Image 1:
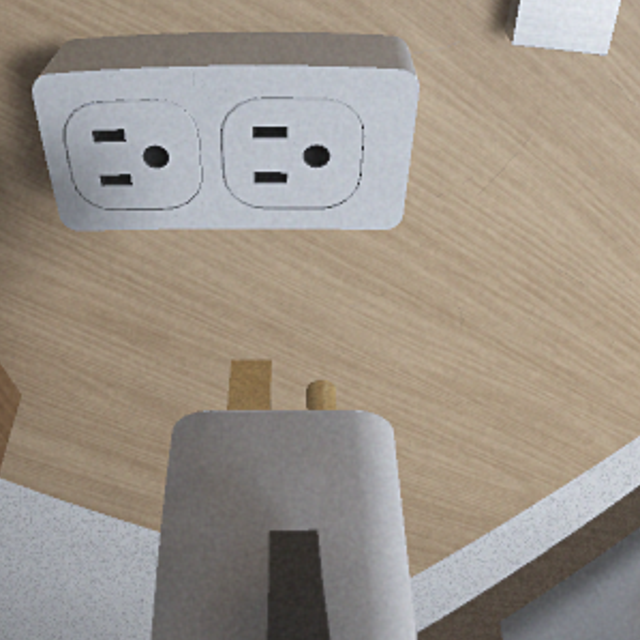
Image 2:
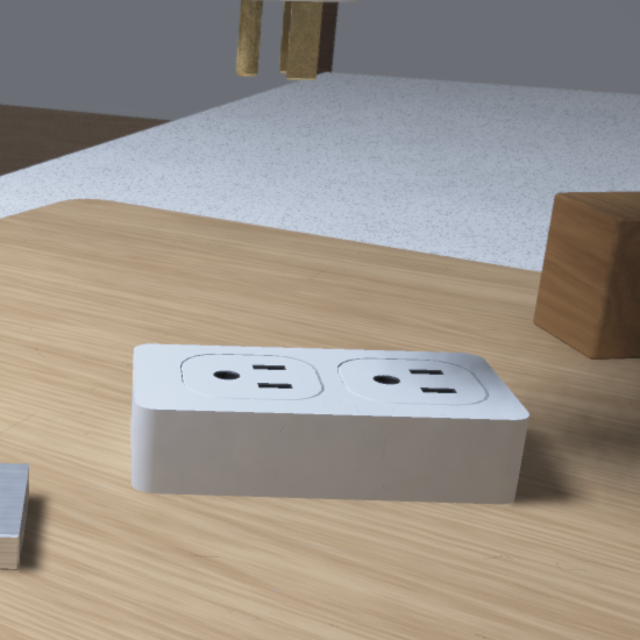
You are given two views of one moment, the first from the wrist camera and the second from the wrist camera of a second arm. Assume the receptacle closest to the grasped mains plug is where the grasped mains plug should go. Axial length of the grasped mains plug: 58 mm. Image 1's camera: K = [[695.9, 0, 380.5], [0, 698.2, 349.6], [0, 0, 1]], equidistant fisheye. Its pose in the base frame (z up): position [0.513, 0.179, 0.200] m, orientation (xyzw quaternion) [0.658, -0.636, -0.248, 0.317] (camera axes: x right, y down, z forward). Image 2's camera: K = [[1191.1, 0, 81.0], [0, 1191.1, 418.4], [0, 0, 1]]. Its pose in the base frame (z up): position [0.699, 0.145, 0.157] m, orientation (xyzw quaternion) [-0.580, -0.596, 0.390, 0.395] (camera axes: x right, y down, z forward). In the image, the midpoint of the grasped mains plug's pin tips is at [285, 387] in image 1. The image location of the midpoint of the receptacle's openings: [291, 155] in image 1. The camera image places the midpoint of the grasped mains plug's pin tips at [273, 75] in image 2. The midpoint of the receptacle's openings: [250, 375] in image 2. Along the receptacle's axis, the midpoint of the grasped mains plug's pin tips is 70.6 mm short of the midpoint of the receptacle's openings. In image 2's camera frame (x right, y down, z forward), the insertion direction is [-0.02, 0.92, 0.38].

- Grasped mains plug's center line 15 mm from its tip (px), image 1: [284, 464]
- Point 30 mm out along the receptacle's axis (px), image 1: [288, 232]
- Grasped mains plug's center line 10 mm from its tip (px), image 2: [277, 28]
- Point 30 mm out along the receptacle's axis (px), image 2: [260, 255]
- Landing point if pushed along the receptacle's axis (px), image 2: [250, 375]
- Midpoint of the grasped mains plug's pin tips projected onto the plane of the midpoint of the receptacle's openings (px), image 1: [292, 157]
